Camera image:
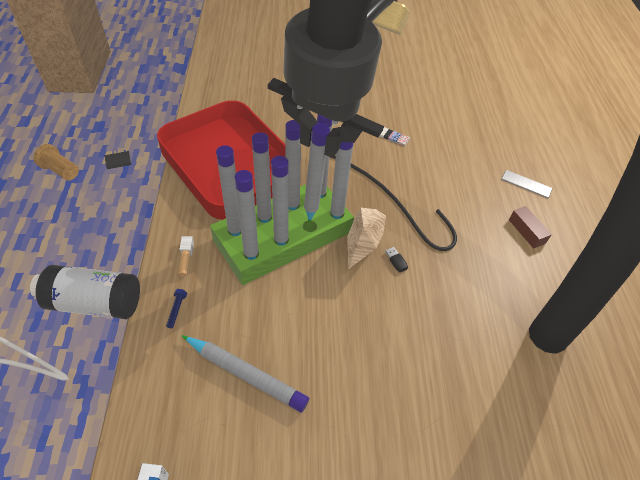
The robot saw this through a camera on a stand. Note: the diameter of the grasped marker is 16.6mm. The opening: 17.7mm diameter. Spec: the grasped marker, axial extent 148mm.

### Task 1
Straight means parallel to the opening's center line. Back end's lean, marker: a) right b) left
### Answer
a
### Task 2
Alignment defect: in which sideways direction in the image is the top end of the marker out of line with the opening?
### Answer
Right
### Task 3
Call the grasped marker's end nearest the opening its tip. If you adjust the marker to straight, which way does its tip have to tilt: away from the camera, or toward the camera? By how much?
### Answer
Toward the camera, 4 degrees
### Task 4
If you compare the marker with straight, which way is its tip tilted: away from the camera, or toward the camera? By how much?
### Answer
Away from the camera, 4 degrees
